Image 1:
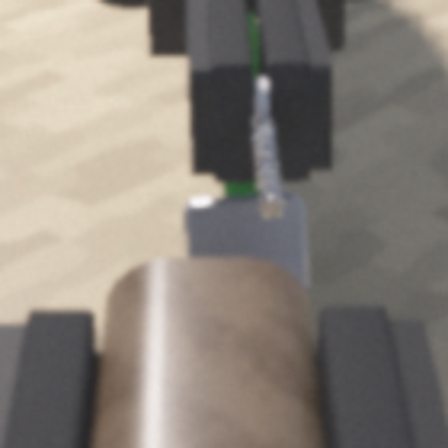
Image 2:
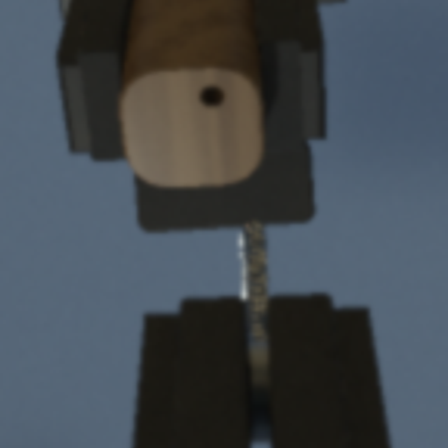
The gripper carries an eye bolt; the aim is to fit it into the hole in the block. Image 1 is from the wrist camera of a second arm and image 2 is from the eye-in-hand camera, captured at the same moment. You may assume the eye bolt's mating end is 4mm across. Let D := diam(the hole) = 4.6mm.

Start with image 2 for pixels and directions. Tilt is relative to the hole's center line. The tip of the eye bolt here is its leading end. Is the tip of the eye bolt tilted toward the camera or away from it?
away

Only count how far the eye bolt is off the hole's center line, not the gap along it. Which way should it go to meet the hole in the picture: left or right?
Left
